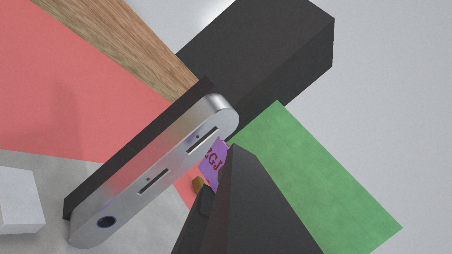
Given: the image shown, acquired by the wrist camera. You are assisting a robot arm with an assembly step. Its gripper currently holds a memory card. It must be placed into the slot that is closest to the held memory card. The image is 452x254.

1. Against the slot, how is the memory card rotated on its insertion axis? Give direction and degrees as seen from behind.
Anticlockwise 20.4°

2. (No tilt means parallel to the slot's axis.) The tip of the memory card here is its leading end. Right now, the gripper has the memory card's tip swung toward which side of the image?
Left

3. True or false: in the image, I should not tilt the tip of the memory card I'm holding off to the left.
True

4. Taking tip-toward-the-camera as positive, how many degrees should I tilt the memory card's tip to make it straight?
-8.2 degrees

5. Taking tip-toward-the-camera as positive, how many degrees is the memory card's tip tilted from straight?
8.2 degrees
